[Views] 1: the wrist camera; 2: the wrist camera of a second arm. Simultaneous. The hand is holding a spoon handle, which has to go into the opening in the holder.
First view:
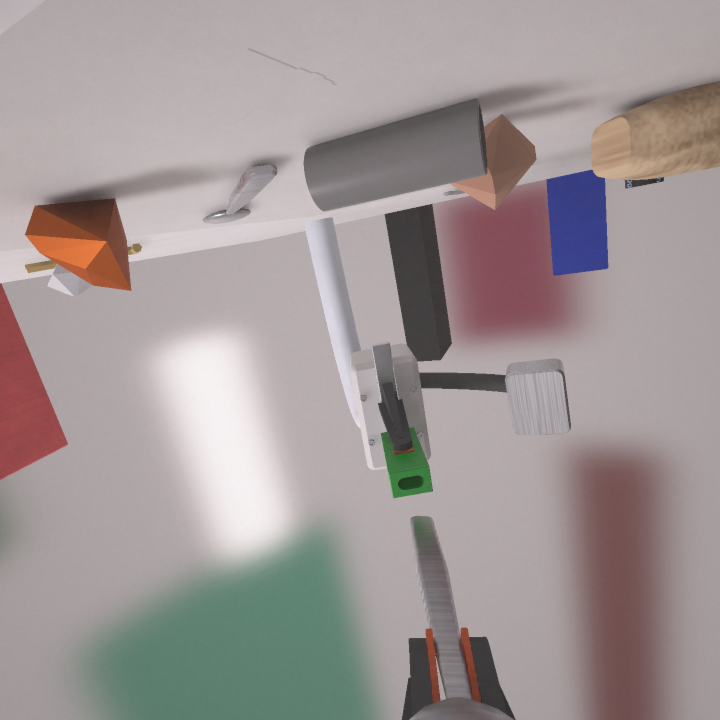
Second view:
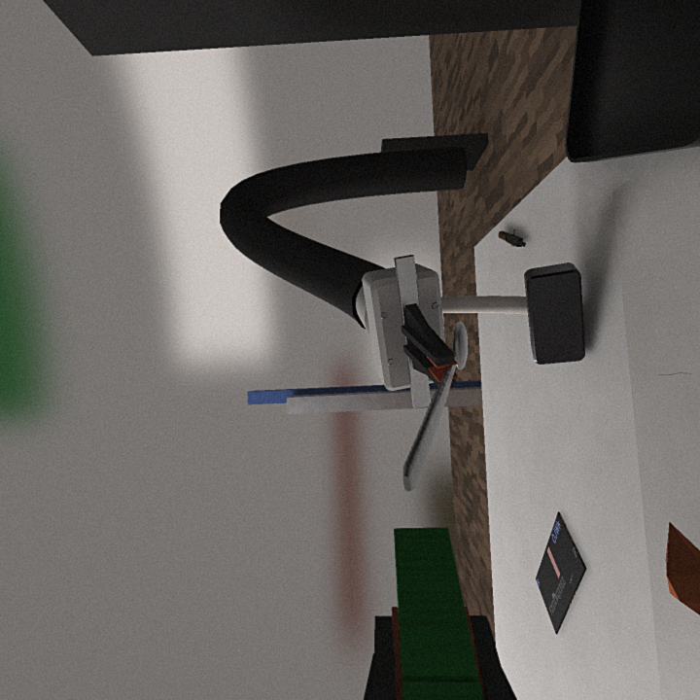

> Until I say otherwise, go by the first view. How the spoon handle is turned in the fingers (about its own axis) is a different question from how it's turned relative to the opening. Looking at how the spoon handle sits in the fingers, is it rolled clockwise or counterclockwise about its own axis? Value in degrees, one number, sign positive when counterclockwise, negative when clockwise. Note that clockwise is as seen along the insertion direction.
-3
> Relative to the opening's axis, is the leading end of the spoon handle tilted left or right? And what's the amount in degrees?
right, 1 degree
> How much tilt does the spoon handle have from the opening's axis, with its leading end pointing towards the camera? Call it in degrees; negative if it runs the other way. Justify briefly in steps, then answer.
If it were straight, the spoon handle would be seen about 34° from end-on
It's seen about 16° from end-on
Its back end leans 34 - 16 = 18° towards the camera, so its leading end points away from the camera
Answer: -18
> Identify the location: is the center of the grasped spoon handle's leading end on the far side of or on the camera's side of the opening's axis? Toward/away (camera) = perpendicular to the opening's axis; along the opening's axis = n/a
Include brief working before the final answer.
The first view: leading end at (420, 518), opening at (411, 482)
The second view: leading end at (406, 483), opening at (420, 554)
Let g be the gap along the axis, d the offset away from the first view's camera, and s the offset to the right in the first view
s ≈ -0.1 mm
In the first view it looks 15.5 mm out along the axis: 0.5 g + 0.87 d = 15.5
In the second view it looks 21.5 mm out along the axis: 0.76 g + 0.12 d + 0.64 s = 21.5
Solving: g = 28.1 mm, d = 1.7 mm
Answer: far side
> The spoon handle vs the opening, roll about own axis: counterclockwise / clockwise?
clockwise
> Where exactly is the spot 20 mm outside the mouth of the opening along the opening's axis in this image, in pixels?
(417, 504)
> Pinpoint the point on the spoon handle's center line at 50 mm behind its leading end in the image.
(430, 562)
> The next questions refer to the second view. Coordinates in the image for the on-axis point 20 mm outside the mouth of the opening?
(414, 501)
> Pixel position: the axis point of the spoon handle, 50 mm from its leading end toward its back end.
(434, 412)
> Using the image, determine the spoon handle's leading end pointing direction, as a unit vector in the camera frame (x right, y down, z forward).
[-0.36, 0.35, -0.87]
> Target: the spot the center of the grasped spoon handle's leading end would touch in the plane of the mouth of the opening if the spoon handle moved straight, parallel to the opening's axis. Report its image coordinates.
(414, 554)
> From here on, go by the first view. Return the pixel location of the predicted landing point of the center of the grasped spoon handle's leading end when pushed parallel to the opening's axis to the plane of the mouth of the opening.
(411, 485)
